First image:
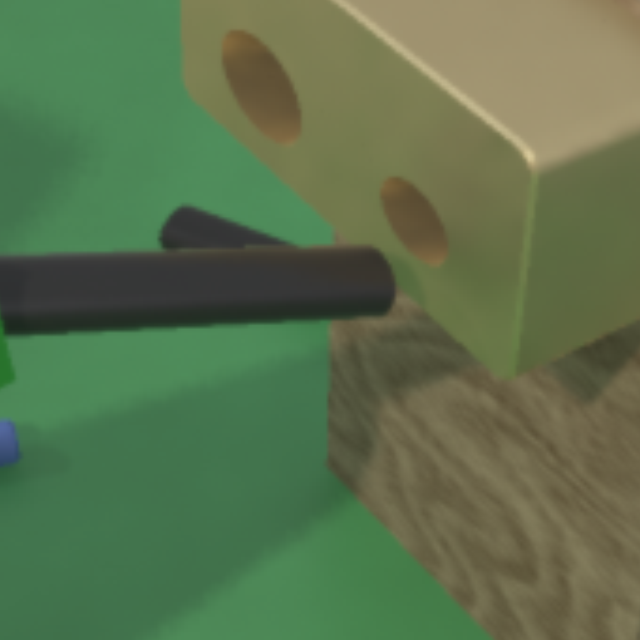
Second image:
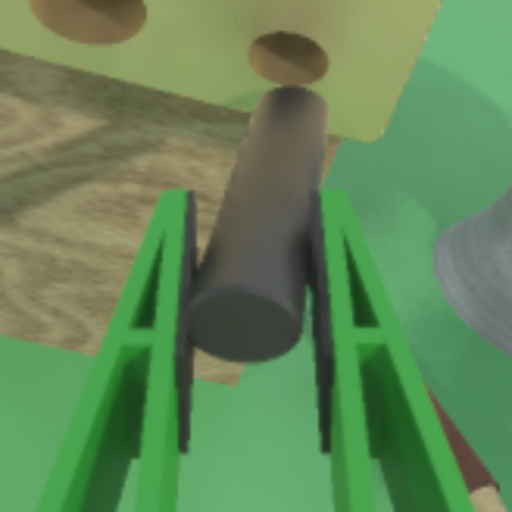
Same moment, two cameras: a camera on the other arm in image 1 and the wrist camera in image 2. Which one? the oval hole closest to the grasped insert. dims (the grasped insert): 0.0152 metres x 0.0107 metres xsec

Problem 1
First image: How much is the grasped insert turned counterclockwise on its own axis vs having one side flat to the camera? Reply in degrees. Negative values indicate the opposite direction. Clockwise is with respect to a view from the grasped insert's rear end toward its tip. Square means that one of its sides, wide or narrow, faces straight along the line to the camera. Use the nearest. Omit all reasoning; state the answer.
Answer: -18
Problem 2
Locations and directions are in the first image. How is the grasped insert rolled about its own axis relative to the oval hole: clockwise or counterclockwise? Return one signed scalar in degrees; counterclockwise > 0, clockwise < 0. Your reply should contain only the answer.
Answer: 18
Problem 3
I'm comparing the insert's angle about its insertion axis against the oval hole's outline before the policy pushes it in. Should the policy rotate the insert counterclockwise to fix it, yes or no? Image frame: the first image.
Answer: No.
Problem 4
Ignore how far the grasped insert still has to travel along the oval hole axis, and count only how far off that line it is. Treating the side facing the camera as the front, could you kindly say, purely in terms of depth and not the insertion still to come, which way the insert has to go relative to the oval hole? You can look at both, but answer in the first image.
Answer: Toward the front
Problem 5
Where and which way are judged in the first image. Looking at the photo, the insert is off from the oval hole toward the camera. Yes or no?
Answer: No
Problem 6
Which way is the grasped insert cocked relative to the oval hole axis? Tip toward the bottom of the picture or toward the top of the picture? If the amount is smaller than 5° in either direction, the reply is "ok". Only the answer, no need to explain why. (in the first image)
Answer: Down
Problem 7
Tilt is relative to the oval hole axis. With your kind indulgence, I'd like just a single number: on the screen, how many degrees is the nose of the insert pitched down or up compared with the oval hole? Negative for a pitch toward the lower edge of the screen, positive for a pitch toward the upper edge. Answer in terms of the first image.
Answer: -18°
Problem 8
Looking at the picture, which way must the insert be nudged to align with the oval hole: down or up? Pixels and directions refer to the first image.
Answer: Up
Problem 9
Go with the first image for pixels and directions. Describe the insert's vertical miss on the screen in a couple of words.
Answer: Too far down
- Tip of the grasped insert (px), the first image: (374,280)
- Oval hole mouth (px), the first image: (413,220)
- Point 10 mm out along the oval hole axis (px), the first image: (359,242)
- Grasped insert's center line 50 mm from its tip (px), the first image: (55,293)
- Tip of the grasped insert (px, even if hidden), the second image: (292,110)
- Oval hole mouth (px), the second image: (288,59)
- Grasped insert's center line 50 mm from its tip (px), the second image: (270,204)
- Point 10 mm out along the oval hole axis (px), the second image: (289,86)
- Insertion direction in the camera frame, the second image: [0.00, -0.47, 0.89]
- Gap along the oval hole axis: 8.9 mm
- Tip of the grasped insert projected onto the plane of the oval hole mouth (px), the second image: (290,86)
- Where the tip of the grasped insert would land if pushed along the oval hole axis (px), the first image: (421,260)
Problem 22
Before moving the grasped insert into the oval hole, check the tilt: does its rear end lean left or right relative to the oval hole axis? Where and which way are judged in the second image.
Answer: Left
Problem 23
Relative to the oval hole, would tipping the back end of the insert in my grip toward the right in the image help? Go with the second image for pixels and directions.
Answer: Yes
